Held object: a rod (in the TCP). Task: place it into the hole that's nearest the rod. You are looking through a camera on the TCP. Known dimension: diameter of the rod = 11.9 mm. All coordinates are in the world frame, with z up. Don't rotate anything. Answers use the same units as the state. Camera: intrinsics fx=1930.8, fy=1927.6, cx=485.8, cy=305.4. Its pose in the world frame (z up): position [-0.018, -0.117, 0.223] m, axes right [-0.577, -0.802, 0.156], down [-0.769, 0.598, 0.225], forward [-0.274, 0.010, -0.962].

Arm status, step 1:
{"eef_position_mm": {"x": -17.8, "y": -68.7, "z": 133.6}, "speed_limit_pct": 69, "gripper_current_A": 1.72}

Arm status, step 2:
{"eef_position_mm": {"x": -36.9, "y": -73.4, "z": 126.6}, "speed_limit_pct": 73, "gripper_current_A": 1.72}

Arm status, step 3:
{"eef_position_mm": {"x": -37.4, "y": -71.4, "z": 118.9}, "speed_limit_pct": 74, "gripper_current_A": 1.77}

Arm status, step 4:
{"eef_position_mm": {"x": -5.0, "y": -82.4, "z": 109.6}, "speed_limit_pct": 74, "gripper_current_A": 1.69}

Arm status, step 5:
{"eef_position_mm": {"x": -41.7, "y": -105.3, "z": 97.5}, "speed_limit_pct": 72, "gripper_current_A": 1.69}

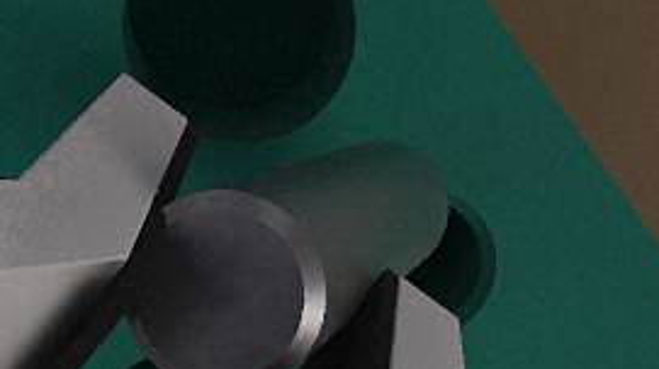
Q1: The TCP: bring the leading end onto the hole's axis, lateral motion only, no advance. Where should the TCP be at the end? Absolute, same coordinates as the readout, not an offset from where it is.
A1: {"x": -50.0, "y": -104.5, "z": 97.5}
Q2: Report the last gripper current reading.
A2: 1.69 A
